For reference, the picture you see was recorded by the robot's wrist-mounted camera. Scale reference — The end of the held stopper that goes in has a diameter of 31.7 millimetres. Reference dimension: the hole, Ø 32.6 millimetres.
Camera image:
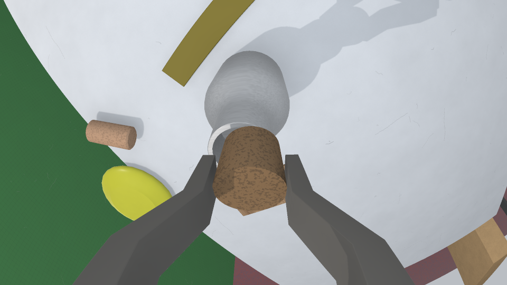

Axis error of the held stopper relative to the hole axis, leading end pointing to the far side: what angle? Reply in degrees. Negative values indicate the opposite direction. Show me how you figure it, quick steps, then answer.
If it were straight, the held stopper would be seen about 35° from end-on
It's seen about 44° from end-on
Its rear end leans 44 - 35 = 9° to the far side, so its leading end points to the near side
=> -9
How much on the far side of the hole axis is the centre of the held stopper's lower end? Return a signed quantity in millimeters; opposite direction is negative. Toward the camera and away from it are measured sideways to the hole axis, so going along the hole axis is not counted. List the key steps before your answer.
Leading end at [251, 147], hole at [240, 152]
Gap along the axis ≈ 4.4 mm
Pushed straight in, it lands at [252, 143]
Its miss has a component of 10.1 px to the near side
Scale that way ≈ 1.48 px/mm
Offset = 10.1 / 1.48 = 6.8 mm
=> -6.8
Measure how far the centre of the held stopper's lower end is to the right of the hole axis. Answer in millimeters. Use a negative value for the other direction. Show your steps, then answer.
Leading end at [251, 147], hole at [240, 152]
Gap along the axis ≈ 4.4 mm
Pushed straight in, it lands at [252, 143]
Its miss has a component of 10.1 px right
Scale that way ≈ 1.81 px/mm
Offset = 10.1 / 1.81 = 5.6 mm
=> 5.6
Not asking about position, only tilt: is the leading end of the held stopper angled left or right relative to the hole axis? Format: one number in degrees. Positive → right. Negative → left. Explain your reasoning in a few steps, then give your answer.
Leading end at [251, 147]
20 mm back along its center line: [250, 177]
If it were straight, that would be at [250, 172]
The difference has a component of 0.6 px right
At about 2.15 px/mm, that's 0.6 / 2.15 = 0.3 mm
Its rear end leans asin(0.3 / 20) = 1° that way, so its leading end points left
=> -1
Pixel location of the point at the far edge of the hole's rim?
[239, 174]
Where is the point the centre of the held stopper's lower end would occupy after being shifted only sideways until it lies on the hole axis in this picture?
[240, 157]
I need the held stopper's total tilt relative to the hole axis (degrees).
9
